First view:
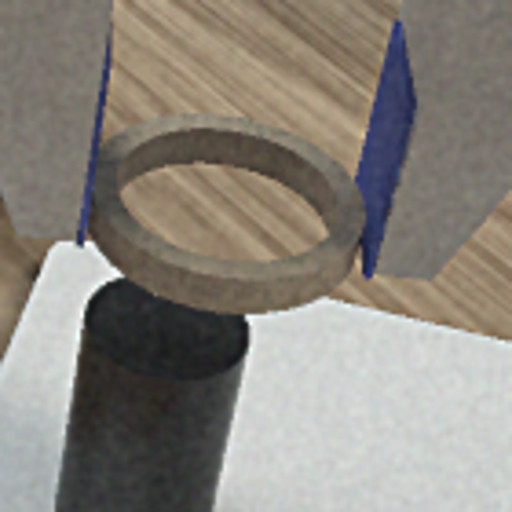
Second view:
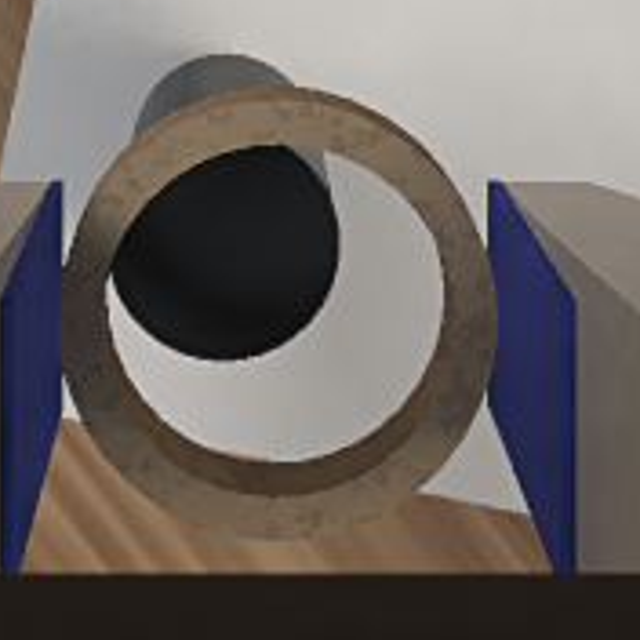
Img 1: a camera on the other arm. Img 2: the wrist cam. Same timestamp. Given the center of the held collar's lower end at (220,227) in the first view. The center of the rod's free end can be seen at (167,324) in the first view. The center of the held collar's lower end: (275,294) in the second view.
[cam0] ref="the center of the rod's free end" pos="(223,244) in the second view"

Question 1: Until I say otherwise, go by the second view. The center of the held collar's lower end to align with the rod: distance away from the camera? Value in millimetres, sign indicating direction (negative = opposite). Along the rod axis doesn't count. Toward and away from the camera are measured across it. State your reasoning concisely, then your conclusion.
The second view: leading end at (275,294), rod at (223,244)
The first view: leading end at (220,227), rod at (167,324)
Let g be the gap along the axis, d the offset away from the second view's camera, and s the offset to the right in the second view
s ≈ 4.0 mm
In the second view it looks 3.4 mm out along the axis: 0.32 g + 0.95 d - 0.05 s = 3.4
In the first view it looks 11.8 mm out along the axis: 0.78 g - 0.62 d + 0.09 s = 11.8
Solving: g = 13.9 mm, d = -0.9 mm
Final answer: 0.9
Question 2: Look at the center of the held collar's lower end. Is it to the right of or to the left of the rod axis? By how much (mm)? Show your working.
Leading end at (275,294), rod at (223,244)
Gap along the axis ≈ 13.9 mm
Pushed straight on, it lands at (270,232)
Its miss has a component of 48.1 px to the right
Scale that way ≈ 11.99 px/mm
Offset = 48.1 / 11.99 = 4.0 mm
Final answer: 4.0 mm right
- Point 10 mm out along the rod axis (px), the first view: (180,256)
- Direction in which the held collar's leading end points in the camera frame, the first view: [-0.12, 0.79, 0.61]
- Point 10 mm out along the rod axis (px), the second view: (221,288)
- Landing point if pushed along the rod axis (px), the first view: (201,322)
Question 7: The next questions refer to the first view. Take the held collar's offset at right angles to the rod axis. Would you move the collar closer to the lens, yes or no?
Yes
